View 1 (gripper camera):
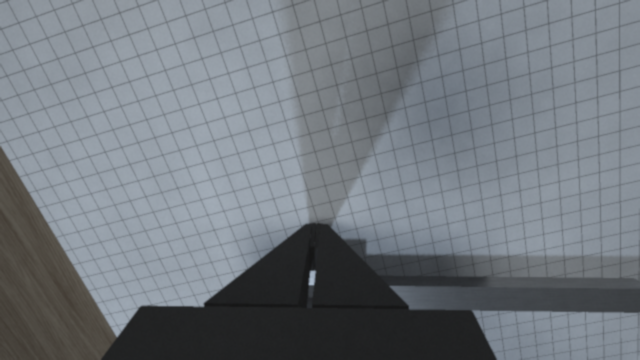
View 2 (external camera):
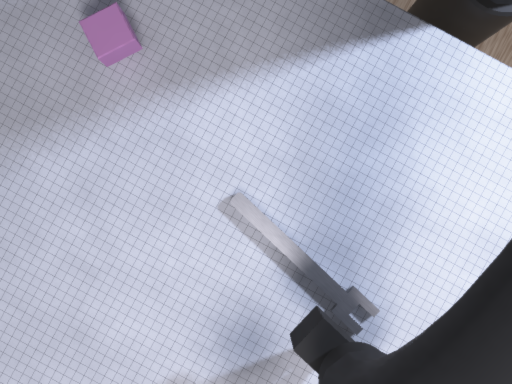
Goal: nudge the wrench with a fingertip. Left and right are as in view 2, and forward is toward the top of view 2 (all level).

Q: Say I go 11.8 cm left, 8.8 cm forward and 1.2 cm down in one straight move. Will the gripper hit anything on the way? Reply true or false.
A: true
